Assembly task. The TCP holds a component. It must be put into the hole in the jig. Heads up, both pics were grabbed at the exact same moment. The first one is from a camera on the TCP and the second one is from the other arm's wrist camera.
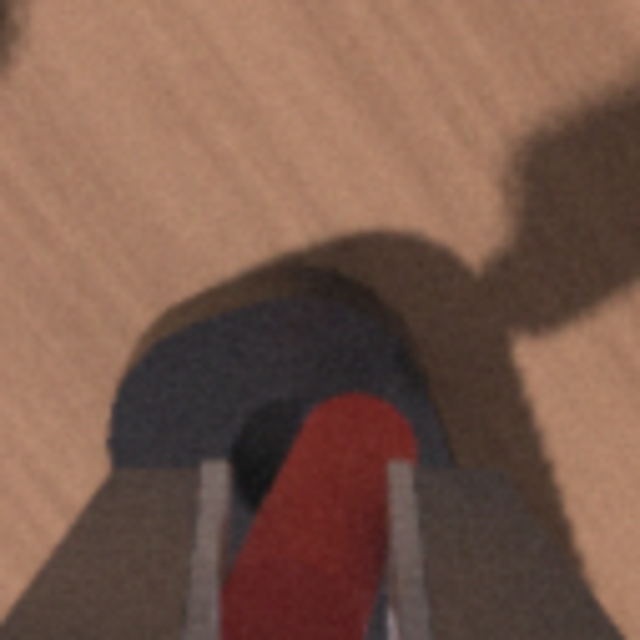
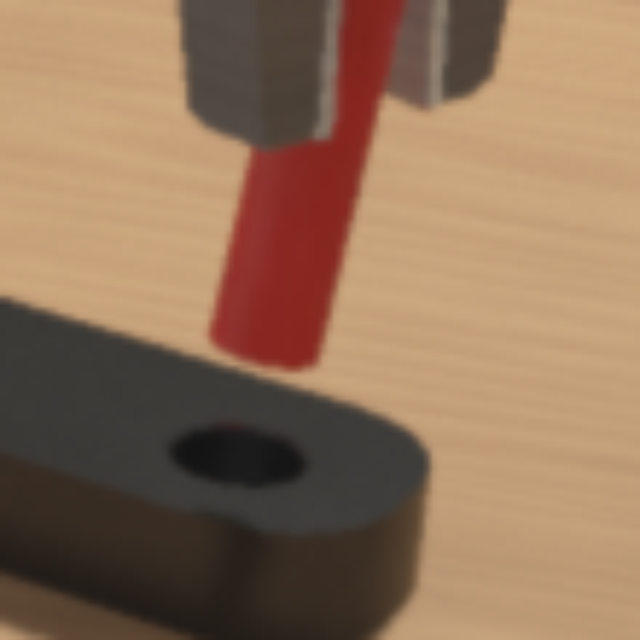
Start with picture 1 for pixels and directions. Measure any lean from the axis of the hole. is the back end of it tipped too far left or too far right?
left
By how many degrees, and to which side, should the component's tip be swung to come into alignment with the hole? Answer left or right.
8 degrees, left
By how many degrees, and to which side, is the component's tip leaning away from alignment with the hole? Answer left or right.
8 degrees, right
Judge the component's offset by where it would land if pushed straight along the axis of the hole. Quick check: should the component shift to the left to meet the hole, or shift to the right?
It should shift to the left.
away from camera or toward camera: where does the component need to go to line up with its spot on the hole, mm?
away from camera, 5.1 mm
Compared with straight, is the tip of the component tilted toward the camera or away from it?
The tip is tilted 2° away from the camera.
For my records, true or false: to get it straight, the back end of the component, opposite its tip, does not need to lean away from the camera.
False
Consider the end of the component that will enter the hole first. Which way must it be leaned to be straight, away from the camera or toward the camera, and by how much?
Toward the camera, 2°
